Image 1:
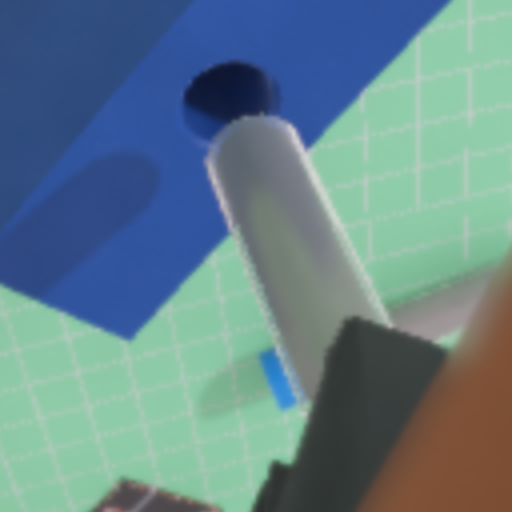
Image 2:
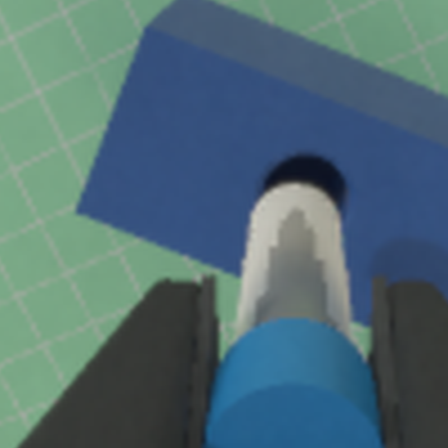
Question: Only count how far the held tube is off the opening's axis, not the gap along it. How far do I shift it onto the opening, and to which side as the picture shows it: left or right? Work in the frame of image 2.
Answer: 1.4 mm to the right
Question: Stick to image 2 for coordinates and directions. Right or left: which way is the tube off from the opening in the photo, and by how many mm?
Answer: Left, 1.4 mm
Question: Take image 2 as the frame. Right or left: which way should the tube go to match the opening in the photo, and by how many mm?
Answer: Right, 1.4 mm
